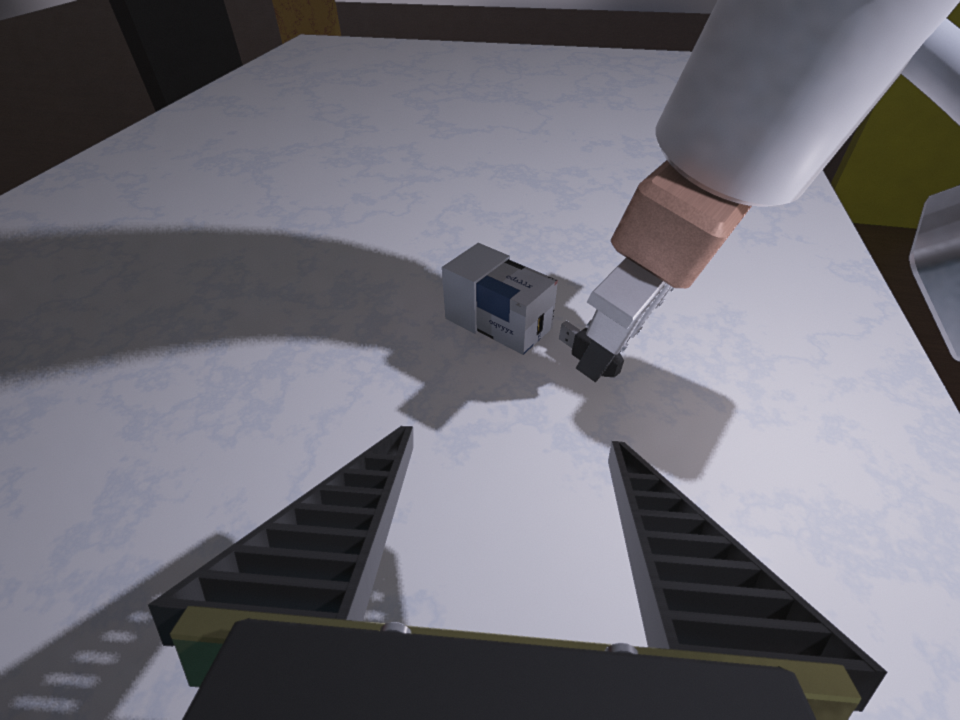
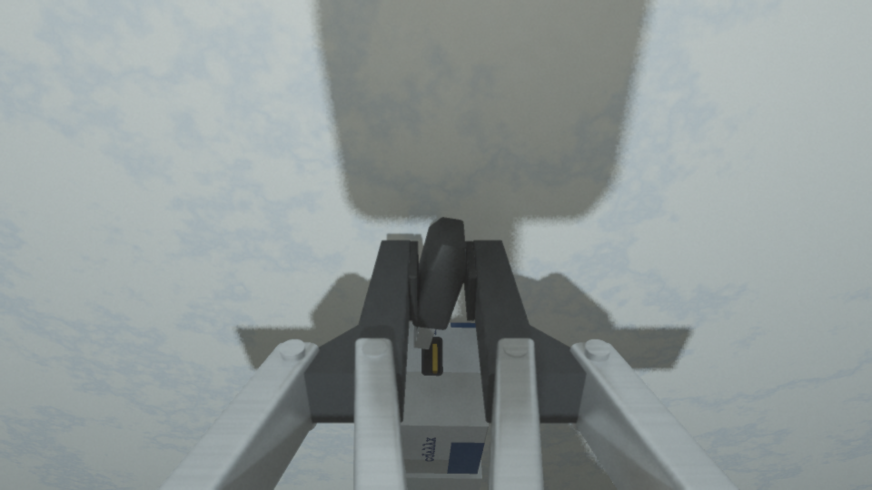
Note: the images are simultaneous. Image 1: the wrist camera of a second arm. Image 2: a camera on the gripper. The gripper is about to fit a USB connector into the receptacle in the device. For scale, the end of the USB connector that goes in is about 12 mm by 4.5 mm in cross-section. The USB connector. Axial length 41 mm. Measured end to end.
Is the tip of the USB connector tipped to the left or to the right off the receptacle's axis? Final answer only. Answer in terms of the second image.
left
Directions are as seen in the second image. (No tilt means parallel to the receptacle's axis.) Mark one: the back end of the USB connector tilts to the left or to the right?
right
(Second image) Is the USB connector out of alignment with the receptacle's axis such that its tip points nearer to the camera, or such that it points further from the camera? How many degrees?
nearer, 3°
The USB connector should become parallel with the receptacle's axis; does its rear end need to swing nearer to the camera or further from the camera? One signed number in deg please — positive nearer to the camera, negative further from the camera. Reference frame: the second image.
3
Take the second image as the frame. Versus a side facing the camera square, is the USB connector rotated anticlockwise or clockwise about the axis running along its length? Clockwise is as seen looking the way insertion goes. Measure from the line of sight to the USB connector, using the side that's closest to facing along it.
anticlockwise
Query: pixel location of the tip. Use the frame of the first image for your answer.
(562, 329)
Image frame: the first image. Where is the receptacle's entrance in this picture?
(540, 324)
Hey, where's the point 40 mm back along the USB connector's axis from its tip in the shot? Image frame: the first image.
(618, 368)
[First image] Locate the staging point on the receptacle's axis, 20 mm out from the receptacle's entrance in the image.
(570, 338)
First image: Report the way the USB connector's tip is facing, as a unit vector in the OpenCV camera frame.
[-0.66, -0.55, 0.51]
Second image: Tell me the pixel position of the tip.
(421, 332)
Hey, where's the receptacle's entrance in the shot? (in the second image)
(432, 355)
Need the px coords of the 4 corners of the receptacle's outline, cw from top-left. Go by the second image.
(424, 338), (439, 339), (440, 373), (424, 373)
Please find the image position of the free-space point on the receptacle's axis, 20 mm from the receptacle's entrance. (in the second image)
(434, 317)
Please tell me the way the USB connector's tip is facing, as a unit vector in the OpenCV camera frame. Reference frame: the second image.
[-0.20, 0.71, 0.68]
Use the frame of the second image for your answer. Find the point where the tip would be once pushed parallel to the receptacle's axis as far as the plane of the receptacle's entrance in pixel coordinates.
(420, 355)
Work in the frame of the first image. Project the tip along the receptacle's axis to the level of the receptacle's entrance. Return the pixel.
(543, 321)
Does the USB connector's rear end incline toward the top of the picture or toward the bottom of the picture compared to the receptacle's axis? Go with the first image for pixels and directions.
down
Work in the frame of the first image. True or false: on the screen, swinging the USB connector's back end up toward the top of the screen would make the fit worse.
False
